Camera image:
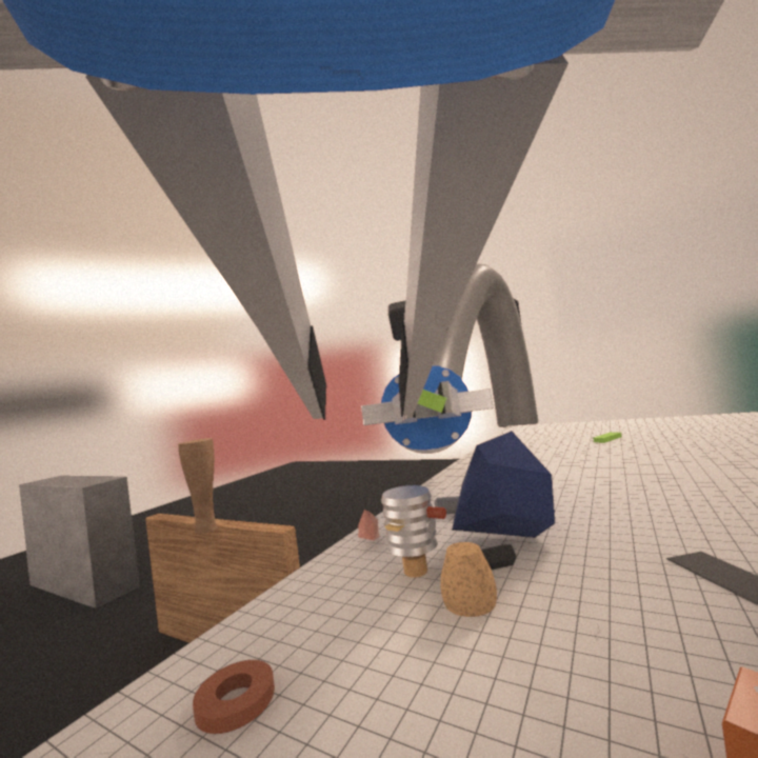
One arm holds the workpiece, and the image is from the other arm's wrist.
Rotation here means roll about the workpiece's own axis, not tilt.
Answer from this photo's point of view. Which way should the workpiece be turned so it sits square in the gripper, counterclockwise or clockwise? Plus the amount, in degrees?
Counterclockwise, 28°
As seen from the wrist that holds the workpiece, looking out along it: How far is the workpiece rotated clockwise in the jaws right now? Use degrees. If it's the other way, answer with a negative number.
-28
